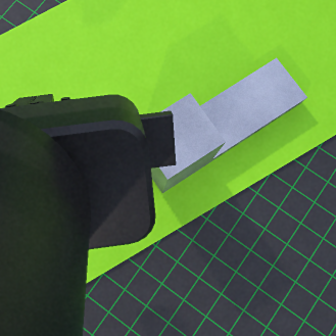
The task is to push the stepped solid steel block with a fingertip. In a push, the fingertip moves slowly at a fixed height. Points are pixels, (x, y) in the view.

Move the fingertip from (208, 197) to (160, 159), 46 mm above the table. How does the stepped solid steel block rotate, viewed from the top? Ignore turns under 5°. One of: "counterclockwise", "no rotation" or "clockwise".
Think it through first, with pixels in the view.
In the view, it goes mostly left.
The center of mass is at (196, 135). Projected to the push's height, it's at (202, 122).
The push's line passes below the center of mass.
Pushing left, below the center of mass, turns it clockwise.
Answer: clockwise
